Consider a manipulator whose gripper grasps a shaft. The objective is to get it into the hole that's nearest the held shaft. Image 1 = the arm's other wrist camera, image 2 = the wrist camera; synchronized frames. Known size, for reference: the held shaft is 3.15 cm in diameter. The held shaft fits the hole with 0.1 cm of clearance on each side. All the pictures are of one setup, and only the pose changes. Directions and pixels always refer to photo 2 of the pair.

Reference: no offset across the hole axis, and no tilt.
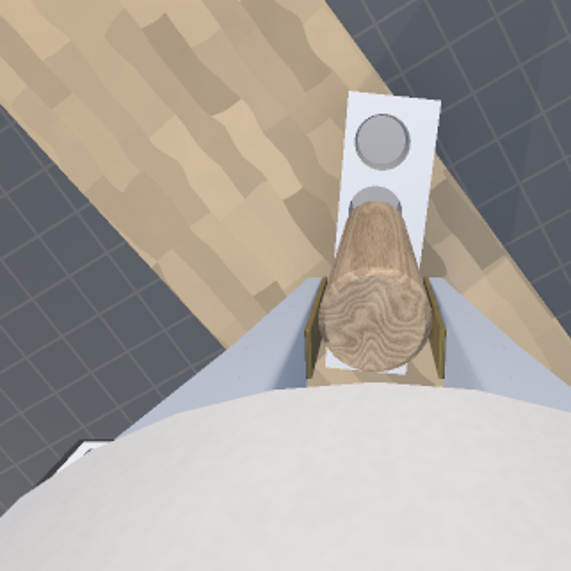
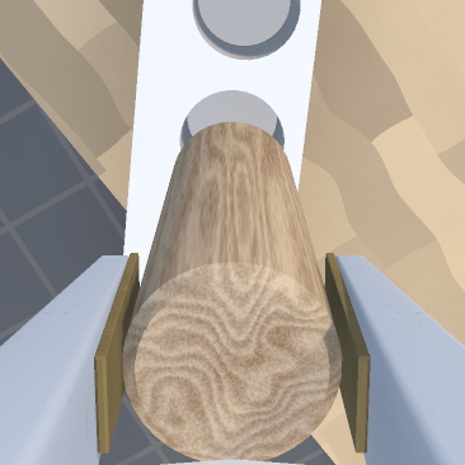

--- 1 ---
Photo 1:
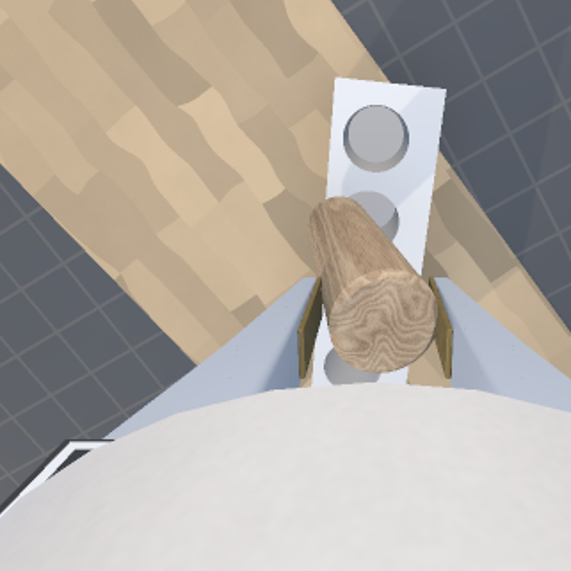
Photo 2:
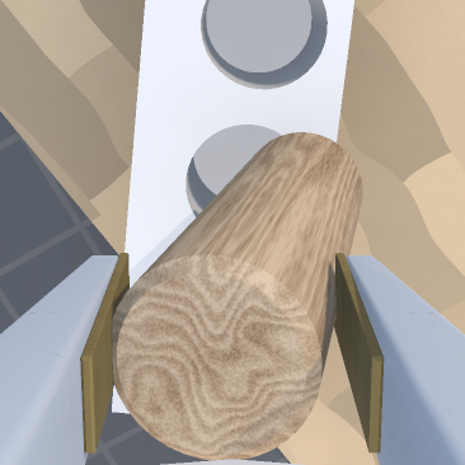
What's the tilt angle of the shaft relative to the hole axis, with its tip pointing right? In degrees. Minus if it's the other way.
11
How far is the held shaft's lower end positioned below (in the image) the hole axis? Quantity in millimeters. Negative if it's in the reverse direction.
0
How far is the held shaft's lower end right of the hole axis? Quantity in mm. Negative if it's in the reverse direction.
15
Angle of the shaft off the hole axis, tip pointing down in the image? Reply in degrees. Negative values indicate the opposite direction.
0
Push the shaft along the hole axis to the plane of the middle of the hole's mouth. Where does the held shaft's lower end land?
(301, 183)

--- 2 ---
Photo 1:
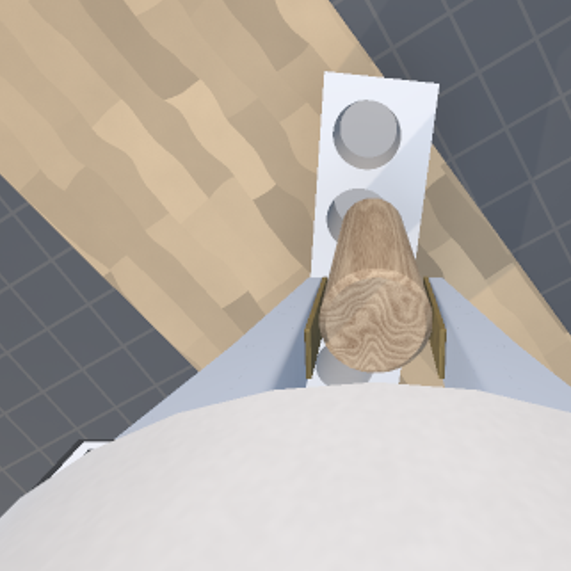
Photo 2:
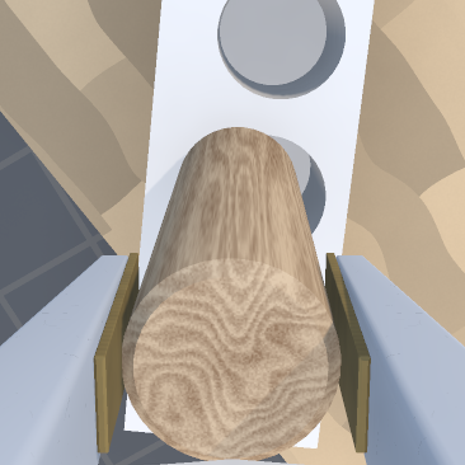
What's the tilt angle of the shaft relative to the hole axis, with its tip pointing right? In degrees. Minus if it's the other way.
1
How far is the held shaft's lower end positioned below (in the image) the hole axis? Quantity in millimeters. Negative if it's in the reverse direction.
-4
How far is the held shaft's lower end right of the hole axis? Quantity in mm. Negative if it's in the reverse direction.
-7
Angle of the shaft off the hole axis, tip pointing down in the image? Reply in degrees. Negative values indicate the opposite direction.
-2
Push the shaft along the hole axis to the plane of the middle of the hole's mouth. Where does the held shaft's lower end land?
(237, 183)

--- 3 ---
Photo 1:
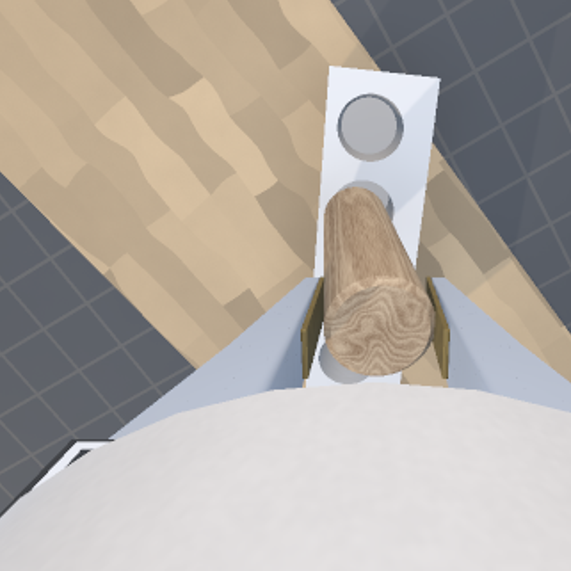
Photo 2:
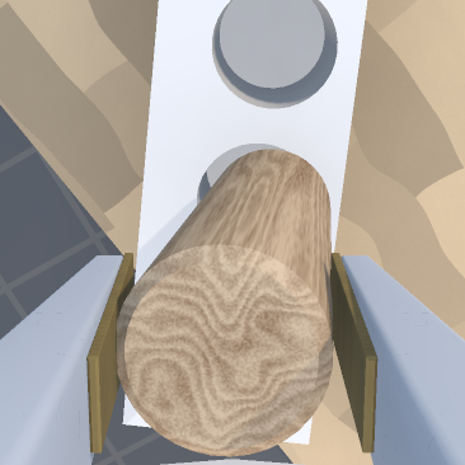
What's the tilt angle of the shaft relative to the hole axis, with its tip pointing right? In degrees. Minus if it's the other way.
4
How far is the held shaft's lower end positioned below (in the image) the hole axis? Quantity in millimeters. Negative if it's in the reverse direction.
-1
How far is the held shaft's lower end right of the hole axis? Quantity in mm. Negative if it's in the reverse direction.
4
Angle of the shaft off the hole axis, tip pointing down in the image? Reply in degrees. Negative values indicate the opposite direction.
4
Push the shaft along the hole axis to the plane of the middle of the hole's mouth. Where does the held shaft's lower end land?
(270, 199)
